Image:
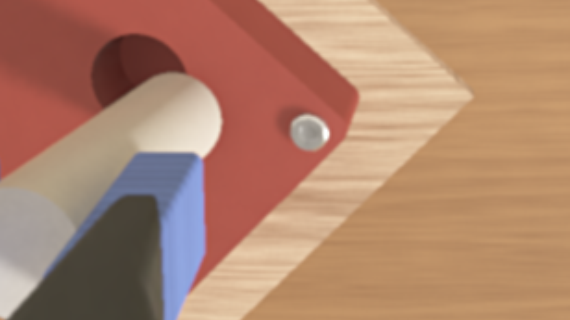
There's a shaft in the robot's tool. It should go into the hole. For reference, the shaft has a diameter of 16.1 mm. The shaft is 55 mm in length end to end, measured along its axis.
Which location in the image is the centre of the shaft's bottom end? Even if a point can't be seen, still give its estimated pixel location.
(175,118)

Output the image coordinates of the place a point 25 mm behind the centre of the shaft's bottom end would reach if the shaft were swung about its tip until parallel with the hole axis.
(119,184)

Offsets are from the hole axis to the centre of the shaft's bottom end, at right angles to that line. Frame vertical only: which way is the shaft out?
Toward the bottom

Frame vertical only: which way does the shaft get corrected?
Toward the top

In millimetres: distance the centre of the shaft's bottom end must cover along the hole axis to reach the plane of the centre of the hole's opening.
3 mm

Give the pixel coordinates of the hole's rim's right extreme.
(188,84)

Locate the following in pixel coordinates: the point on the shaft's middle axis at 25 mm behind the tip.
(119,166)

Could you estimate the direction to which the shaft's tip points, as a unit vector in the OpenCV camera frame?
[0.12, -0.14, 0.98]

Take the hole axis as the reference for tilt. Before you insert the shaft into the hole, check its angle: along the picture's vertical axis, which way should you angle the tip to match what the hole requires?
Up

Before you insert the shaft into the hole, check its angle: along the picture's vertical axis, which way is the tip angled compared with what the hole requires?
Down

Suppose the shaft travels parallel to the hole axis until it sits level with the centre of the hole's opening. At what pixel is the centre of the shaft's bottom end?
(181,111)

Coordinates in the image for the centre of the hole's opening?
(139,81)

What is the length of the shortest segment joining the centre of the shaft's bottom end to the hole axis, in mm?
9 mm
